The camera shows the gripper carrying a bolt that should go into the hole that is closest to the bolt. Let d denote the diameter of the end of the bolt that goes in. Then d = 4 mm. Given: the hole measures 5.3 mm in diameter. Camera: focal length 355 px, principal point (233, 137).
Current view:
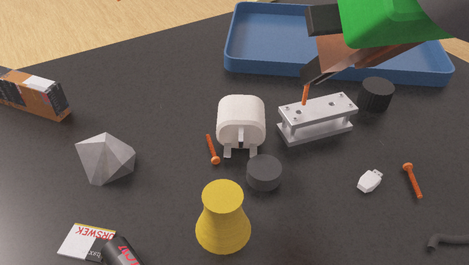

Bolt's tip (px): (303, 104)
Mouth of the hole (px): (298, 111)
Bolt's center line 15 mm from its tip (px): (306, 90)
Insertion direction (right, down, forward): [-0.01, 0.71, 0.70]
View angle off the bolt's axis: 52 degrees
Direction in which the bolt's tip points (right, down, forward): [-0.01, 0.71, 0.70]
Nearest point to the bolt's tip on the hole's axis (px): (300, 105)
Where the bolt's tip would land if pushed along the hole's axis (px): (302, 110)
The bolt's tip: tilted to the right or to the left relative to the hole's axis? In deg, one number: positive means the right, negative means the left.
0
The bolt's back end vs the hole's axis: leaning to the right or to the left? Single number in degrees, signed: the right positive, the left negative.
0
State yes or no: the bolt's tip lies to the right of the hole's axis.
Yes
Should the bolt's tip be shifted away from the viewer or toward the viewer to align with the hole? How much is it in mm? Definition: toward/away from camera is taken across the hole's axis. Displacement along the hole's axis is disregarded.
2 mm toward
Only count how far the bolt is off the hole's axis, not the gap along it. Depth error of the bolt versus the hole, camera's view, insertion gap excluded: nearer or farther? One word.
farther
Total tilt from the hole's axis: 0 degrees
